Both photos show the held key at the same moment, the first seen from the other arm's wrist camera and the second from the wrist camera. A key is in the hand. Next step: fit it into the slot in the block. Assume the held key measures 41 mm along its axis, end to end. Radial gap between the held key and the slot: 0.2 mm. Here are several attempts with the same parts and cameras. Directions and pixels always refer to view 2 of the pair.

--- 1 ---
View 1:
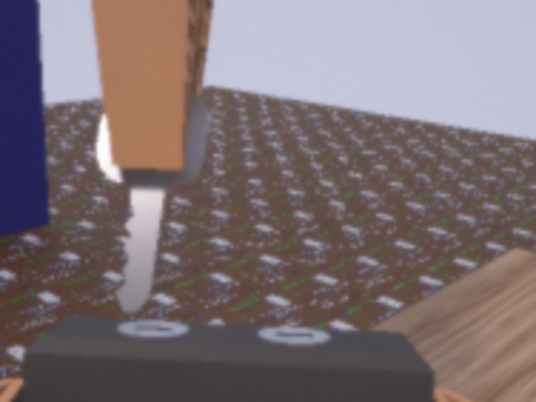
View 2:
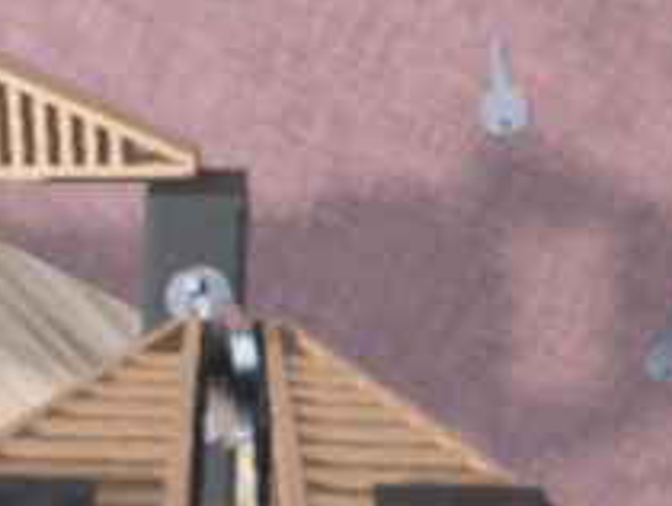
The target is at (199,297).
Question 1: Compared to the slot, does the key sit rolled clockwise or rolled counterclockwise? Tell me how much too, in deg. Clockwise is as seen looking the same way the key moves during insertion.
0.0°
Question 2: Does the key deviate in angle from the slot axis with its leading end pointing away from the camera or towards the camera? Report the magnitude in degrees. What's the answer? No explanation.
3.1° towards
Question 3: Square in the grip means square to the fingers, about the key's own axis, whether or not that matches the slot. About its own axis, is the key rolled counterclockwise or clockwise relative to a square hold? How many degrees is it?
0.5° clockwise
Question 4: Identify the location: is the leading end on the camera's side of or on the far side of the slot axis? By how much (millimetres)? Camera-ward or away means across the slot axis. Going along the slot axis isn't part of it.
3.7 mm to the camera's side
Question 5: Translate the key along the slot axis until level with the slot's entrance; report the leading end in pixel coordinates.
(188,277)

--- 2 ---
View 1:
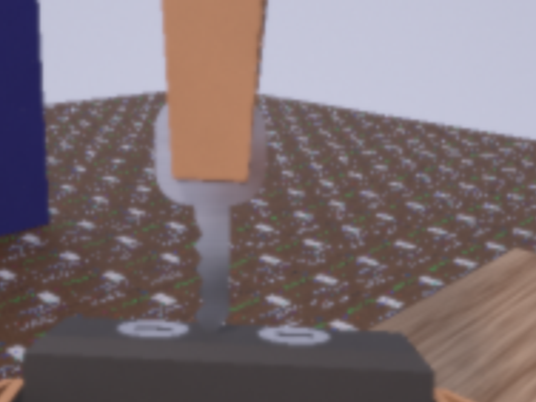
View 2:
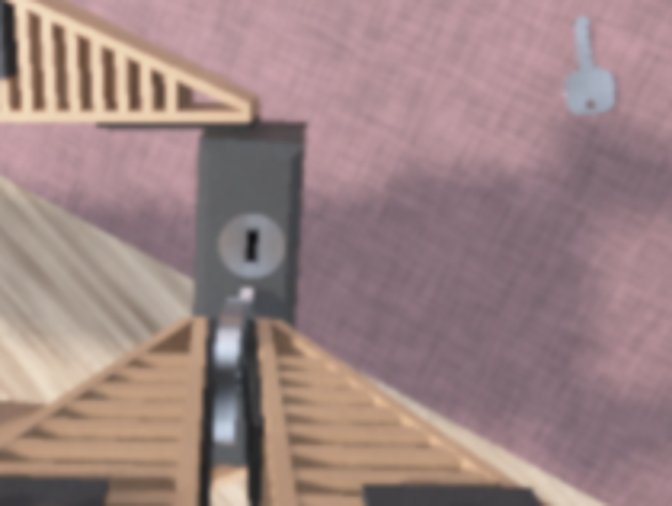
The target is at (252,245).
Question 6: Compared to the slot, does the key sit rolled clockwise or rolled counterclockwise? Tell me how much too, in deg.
0.0°
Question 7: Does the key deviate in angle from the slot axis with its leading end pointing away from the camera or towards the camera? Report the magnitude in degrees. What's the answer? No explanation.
2.1° away
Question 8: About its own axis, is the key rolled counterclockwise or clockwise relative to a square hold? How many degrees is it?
0.2° clockwise
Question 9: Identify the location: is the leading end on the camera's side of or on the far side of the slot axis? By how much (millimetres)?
10.0 mm to the far side
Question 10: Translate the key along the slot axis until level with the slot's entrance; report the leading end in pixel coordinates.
(247,297)

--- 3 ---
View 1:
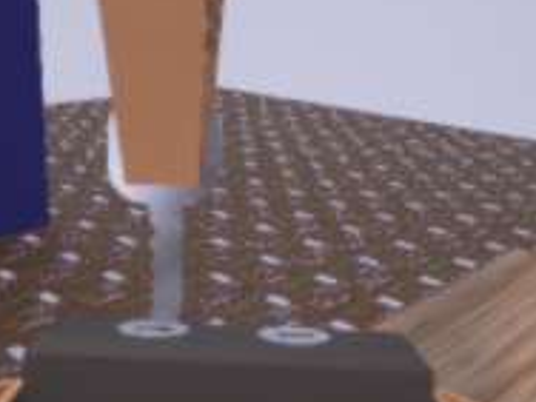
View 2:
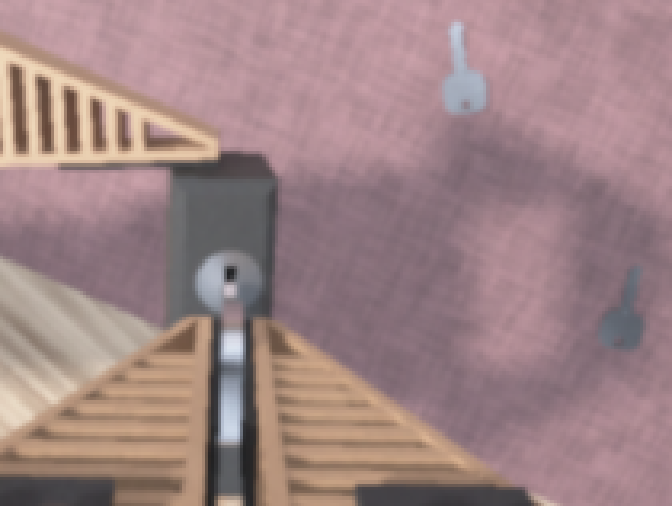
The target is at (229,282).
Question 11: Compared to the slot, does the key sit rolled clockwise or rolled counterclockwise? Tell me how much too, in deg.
0.0°
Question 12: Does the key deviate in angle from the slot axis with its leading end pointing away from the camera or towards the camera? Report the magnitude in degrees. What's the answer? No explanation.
2.2° away
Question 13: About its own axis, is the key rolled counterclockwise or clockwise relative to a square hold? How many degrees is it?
0.0°
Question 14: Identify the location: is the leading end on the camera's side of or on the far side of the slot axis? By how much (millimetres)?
1.8 mm to the far side
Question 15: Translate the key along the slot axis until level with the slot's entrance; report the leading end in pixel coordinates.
(229,291)
